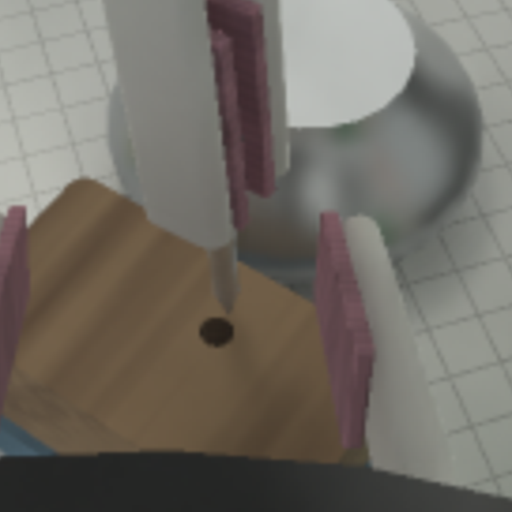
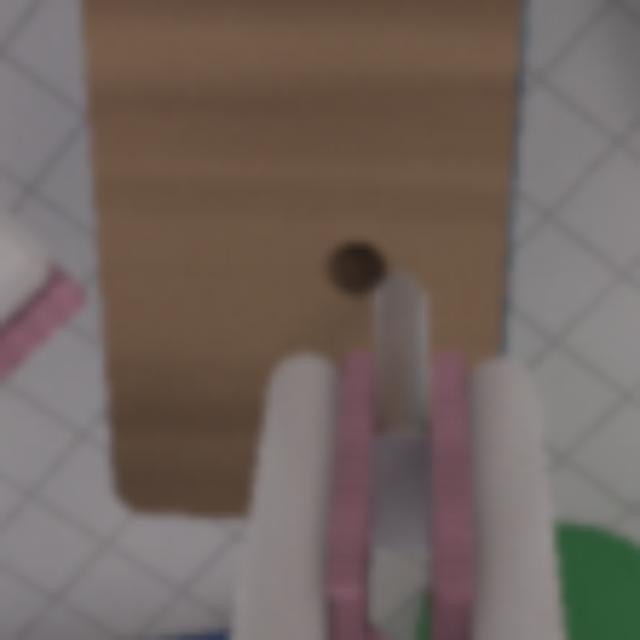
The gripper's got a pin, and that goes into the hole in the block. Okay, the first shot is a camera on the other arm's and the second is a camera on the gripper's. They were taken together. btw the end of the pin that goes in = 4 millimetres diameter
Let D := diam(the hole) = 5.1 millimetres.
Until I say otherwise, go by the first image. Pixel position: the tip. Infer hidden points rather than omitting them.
(229, 313)

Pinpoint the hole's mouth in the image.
(216, 331)

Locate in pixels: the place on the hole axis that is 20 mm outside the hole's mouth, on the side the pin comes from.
(216, 256)

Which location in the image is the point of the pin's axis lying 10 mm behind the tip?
(224, 272)

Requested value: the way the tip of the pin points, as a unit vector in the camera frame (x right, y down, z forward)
[0.12, 0.60, 0.79]

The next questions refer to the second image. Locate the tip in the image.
(400, 268)

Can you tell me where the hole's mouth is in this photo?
(356, 269)

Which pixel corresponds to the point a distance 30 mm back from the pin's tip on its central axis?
(401, 435)

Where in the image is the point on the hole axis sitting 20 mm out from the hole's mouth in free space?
(346, 398)

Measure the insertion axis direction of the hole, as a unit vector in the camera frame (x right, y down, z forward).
[0.03, -0.57, 0.82]

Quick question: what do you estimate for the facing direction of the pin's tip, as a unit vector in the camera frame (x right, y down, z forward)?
[0.01, -0.48, 0.88]

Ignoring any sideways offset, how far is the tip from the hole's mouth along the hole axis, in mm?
0.2 mm

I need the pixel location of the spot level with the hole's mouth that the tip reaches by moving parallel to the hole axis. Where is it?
(400, 267)

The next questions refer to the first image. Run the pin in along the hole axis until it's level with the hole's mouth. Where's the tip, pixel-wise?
(229, 313)

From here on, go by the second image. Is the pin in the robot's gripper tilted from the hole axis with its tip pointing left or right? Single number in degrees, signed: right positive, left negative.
-1

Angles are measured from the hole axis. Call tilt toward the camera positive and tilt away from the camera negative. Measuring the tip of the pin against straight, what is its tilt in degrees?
-6°

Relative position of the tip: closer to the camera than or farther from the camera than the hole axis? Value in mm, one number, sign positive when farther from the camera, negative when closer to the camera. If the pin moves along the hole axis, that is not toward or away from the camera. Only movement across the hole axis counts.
-0.4

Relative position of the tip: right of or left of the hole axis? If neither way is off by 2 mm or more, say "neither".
right

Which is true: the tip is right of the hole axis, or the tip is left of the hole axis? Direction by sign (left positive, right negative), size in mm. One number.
-3.6
